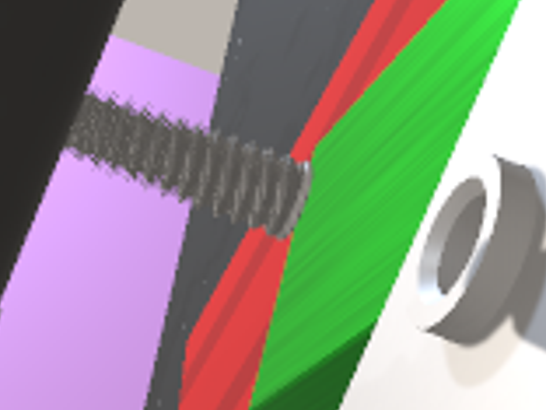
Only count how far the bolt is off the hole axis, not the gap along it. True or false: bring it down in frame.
False

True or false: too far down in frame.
True
